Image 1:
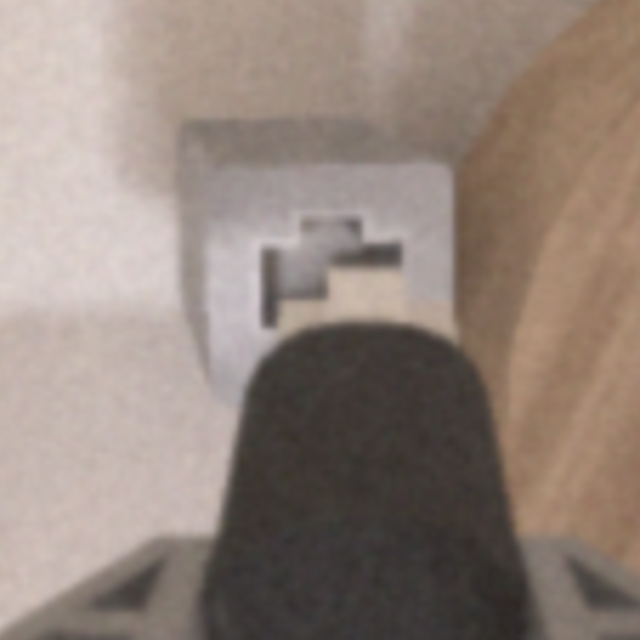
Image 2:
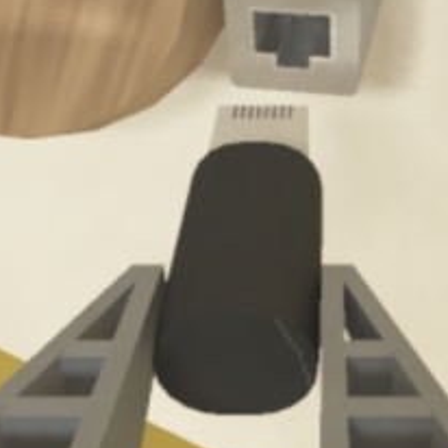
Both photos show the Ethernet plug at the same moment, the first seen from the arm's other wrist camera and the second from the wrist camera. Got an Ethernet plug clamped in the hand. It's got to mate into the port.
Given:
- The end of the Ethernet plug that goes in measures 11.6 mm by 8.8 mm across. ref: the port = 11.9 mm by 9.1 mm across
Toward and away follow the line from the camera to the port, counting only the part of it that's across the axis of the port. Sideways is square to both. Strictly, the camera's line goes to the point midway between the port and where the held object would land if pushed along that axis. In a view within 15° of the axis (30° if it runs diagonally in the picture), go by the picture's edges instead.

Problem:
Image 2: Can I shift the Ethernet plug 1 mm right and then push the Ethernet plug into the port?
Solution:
No. That move goes the wrong way. Tilt the Ethernet plug's tail end 7° left and 8° farther from the camera, pivoting on its tip. Move the Ethernet plug 1 mm left. Then guide it straight in.
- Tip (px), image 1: (366, 345)
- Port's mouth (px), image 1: (331, 284)
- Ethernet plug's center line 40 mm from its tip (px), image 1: (366, 589)
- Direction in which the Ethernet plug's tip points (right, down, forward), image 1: [0.00, -0.33, 0.94]
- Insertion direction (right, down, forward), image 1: [-0.16, -0.25, 0.95]
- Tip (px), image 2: (264, 127)
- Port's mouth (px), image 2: (292, 34)
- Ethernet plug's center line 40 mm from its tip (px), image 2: (240, 325)
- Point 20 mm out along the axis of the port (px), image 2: (264, 100)
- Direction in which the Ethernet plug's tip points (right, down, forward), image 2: [0.00, -0.56, 0.83]
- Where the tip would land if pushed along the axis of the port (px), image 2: (300, 38)
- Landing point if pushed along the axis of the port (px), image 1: (316, 278)
